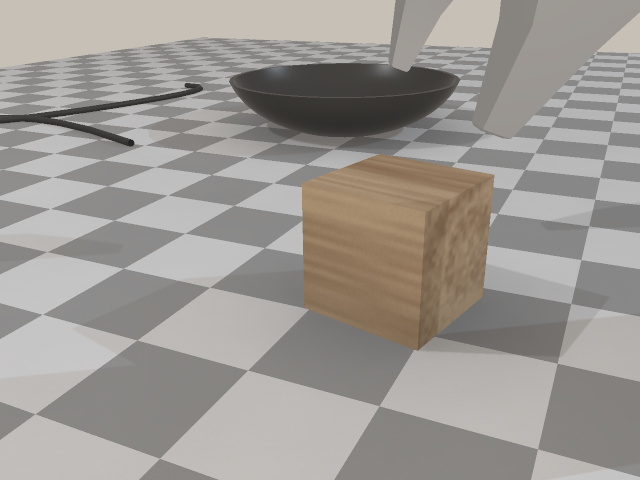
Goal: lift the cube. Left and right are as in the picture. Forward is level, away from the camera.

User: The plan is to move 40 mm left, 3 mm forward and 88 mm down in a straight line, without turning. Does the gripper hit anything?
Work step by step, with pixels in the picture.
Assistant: Path of the gripper's tip: [431, 92] to [304, 342]
Height above the table: 67 mm to -21 mm
After 70 mm, the body of the gripper hits the cube at [474, 172].
Answer: Yes
